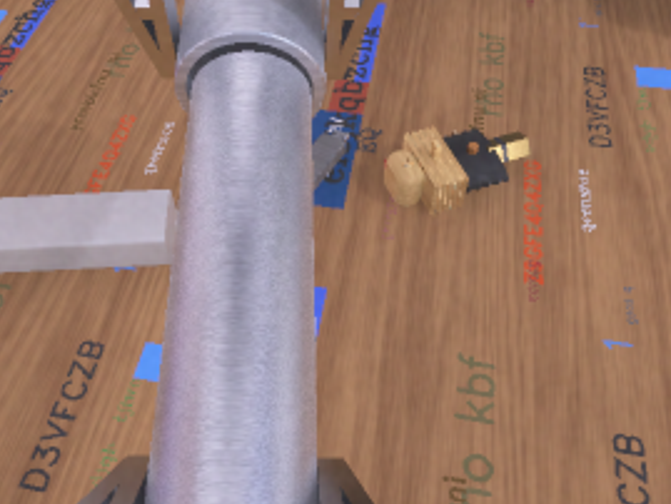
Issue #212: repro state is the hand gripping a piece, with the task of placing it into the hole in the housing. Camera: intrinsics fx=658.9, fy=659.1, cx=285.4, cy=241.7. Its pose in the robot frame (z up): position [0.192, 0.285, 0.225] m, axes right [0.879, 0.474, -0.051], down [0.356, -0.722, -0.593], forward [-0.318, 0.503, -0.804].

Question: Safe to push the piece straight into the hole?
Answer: Yes. It's lined up and straight, so guide it straight in.
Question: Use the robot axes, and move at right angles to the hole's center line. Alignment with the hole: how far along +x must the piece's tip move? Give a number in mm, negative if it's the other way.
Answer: -0.4
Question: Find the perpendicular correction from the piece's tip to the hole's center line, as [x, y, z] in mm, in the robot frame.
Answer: [-0.4, -0.2, 0.0]
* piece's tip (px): (251, 97)
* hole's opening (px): (249, 91)
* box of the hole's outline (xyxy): [186, 42, 313, 133]
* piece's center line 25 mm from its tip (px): (247, 181)
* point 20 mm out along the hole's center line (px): (246, 157)
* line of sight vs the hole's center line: 46°
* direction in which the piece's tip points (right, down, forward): [0.01, -0.85, 0.52]
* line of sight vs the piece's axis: 46°
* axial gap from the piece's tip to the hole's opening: 1.8 mm
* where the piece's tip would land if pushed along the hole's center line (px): (251, 91)
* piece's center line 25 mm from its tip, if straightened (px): (247, 181)
